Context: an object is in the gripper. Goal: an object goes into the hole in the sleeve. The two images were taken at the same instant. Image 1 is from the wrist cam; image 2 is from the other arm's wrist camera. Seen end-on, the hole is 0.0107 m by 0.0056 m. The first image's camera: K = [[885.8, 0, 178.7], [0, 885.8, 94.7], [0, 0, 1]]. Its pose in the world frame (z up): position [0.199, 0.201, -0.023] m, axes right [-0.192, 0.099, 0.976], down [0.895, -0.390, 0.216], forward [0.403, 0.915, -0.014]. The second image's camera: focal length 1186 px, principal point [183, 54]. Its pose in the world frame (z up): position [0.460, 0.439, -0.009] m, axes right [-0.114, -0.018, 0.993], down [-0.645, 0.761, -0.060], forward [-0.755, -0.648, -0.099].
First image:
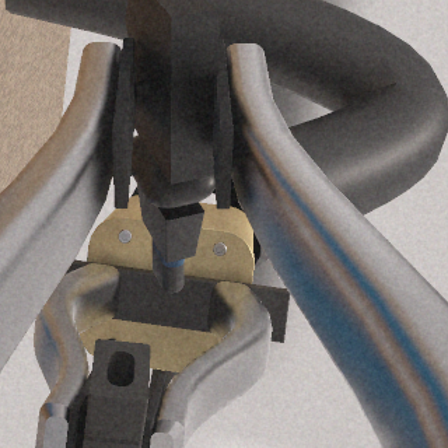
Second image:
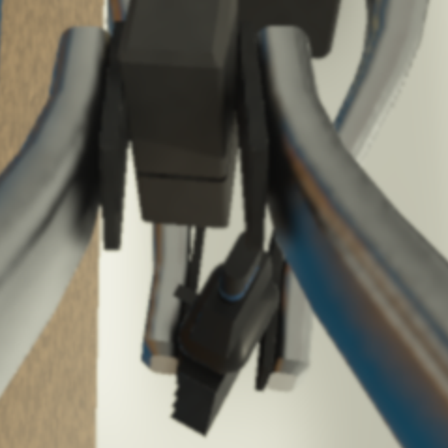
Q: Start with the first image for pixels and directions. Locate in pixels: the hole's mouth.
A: [121, 368]
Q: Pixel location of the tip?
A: [167, 277]
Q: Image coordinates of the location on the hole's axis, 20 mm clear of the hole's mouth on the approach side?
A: [131, 289]
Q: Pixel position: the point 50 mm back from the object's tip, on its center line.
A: [169, 43]
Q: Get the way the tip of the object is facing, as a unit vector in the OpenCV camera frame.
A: [-0.01, 0.87, 0.49]
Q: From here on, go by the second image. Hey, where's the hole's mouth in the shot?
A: [191, 173]
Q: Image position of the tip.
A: [243, 253]
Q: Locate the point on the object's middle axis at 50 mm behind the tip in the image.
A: [217, 364]
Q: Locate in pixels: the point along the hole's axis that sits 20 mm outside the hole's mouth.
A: [198, 249]
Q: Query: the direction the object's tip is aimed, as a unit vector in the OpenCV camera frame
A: [0.06, -0.56, -0.83]
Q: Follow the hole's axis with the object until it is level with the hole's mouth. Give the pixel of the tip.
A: [240, 155]
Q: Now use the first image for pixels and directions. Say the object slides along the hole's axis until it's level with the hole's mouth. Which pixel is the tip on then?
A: [151, 383]
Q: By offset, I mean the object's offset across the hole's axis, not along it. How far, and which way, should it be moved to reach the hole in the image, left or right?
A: 7 mm left
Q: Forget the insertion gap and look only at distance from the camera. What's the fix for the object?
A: Move it away from the camera.
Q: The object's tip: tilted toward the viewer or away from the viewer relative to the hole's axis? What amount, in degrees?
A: Away, 6°
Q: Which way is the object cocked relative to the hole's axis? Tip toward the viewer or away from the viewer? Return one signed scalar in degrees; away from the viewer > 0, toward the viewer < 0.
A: 6
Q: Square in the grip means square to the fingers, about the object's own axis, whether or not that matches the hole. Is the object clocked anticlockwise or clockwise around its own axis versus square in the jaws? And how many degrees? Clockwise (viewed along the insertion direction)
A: Anticlockwise, 21°
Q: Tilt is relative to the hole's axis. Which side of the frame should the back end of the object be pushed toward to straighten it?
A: Right
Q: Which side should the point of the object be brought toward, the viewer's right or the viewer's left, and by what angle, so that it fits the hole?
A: The viewer's left, 7°
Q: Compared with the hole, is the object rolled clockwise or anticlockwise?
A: Anticlockwise
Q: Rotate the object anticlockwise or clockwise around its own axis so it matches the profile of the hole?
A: Clockwise
